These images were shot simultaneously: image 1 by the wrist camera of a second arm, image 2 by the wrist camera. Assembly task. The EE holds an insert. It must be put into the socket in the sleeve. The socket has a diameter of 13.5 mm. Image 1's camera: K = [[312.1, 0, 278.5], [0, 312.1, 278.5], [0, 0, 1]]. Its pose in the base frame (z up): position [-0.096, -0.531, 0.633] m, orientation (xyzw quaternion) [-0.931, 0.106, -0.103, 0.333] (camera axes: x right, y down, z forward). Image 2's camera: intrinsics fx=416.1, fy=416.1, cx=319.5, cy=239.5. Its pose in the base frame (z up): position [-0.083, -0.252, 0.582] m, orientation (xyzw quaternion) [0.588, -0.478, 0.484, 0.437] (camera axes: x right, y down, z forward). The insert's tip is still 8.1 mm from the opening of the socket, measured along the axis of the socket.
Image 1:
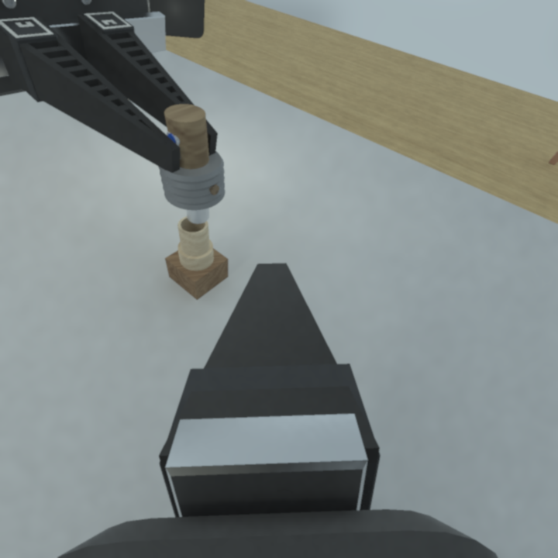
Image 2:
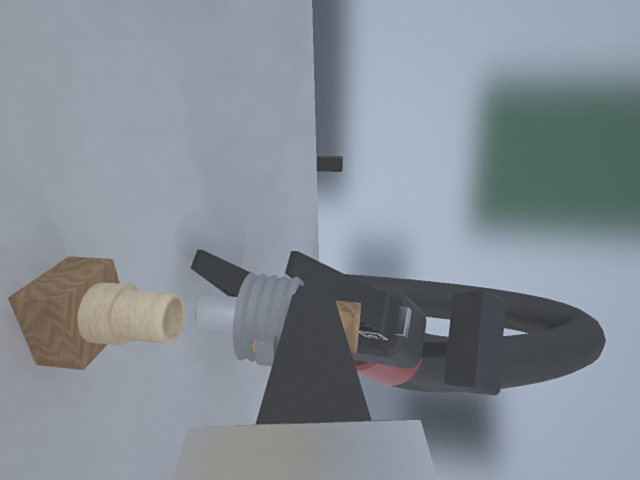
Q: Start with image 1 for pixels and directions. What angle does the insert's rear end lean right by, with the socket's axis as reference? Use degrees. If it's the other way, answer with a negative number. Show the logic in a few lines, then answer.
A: Tip at (198,216)
50 mm back along its center line: (186,124)
If it were straight, that would be at (189,123)
The difference has a component of 3.0 px left
At about 2.45 px/mm, that's 3.0 / 2.45 = 1.2 mm
Its rear end leans asin(1.2 / 50) = 1° that way, so its tip points right
Final answer: -1

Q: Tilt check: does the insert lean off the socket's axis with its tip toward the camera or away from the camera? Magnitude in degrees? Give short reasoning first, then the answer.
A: If it were straight, the insert would be seen about 51° from end-on
It's seen about 50° from end-on
Its rear end leans 51 - 50 = 1° toward the camera, so its tip points away from the camera
Final answer: Away, 1°

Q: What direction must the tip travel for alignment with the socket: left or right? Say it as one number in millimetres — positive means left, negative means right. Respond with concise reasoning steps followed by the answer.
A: Tip at (198,216), socket at (193,224)
Gap along the axis ≈ 8.1 mm
Pushed straight in, it lands at (199,228)
Its miss has a component of 6.0 px right
Scale that way ≈ 1.82 px/mm
Offset = 6.0 / 1.82 = 3.3 mm
Final answer: +3.3

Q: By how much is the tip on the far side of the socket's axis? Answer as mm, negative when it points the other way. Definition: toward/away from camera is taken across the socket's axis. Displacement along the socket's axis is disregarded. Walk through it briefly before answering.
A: Image 1: tip at (198,216), socket at (193,224)
Image 2: tip at (202,310), socket at (173,318)
Let g be the gap along the axis, d the offset away from image 1's camera, and s the offset to the right in image 1
s ≈ 3.3 mm
In image 1 it looks 3.8 mm out along the axis: 0.76 g + 0.64 d - 0.01 s = 3.8
In image 2 it looks 8.9 mm out along the axis: 0.89 g - 0.45 d - 0.01 s = 8.9
Solving: g = 8.2 mm, d = -3.7 mm
Final answer: -3.7

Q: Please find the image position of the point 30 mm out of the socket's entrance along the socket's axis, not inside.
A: (187,177)

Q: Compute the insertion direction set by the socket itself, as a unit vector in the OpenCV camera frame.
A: [-0.12, 0.64, 0.76]

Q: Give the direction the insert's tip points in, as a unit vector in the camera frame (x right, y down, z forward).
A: [-0.10, 0.62, 0.77]

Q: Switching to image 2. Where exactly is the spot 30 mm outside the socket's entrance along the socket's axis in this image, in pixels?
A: (258,325)

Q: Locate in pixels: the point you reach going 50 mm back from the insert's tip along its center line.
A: (344,326)

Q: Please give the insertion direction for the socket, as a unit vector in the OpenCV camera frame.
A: [-0.99, -0.05, 0.15]

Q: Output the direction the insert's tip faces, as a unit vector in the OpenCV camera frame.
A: [-0.99, -0.08, 0.14]

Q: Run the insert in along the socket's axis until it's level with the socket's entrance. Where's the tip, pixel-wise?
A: (180,309)

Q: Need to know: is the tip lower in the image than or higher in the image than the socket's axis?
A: Higher

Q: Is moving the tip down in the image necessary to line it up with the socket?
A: Yes

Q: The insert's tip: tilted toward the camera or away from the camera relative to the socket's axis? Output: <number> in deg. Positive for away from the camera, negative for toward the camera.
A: -1
